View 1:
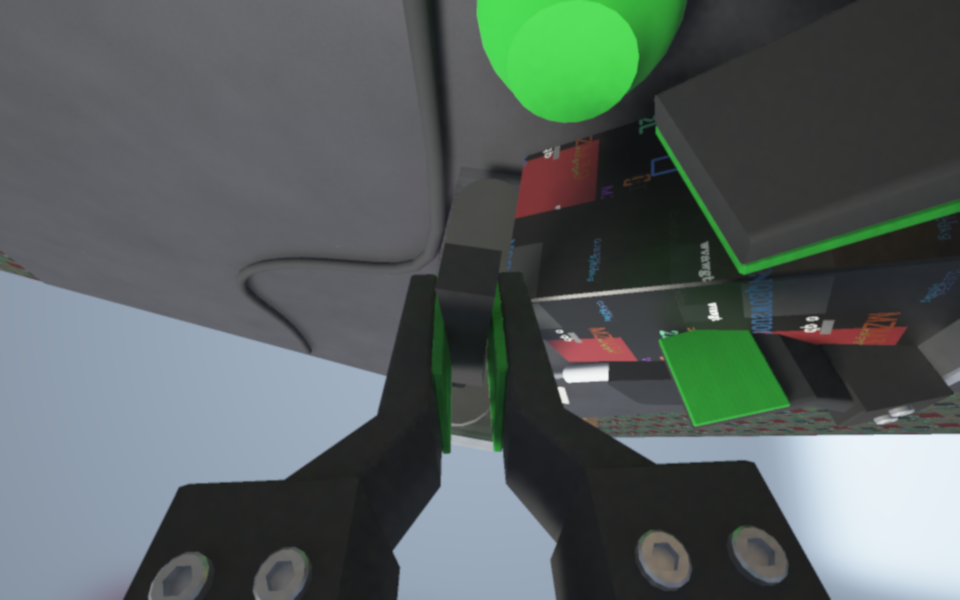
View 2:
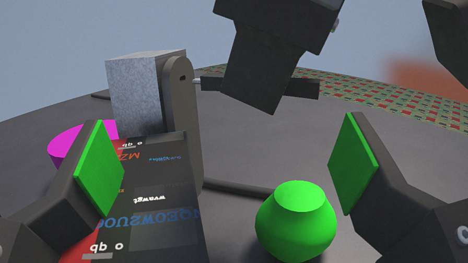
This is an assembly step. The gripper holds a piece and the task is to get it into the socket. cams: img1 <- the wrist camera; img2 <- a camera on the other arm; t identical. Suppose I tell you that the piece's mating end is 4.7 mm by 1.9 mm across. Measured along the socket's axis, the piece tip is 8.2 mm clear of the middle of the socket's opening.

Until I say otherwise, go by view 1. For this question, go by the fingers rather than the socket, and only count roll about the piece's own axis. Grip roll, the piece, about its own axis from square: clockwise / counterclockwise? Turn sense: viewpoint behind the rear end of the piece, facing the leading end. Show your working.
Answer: Across its leading end, its midline runs from (459, 374) to (478, 377)
Square in the fingers, that would run from (459, 376) to (478, 375)
So it's rolled about 11° clockwise
Answer: clockwise
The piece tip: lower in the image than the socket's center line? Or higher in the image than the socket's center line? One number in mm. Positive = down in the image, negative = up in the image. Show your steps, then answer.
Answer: Leading end at (468, 375), socket at (456, 382)
Gap along the axis ≈ 8.2 mm
Pushed straight in, it lands at (469, 383)
Its miss has a component of 1.0 px down in the image
Scale that way ≈ 3.81 px/mm
Offset = 1.0 / 3.81 = 0.3 mm
Answer: 0.3
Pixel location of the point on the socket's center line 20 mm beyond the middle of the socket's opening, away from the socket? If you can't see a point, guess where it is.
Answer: (452, 361)
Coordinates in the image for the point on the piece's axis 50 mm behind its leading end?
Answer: (469, 282)
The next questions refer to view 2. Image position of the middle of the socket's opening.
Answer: (182, 78)
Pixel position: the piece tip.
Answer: (194, 81)
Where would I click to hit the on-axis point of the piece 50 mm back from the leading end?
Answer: (309, 88)
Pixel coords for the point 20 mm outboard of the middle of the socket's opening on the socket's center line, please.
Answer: (221, 79)
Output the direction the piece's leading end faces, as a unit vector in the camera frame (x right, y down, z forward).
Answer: [-0.93, -0.12, 0.34]
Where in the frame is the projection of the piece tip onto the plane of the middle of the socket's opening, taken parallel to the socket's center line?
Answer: (179, 80)
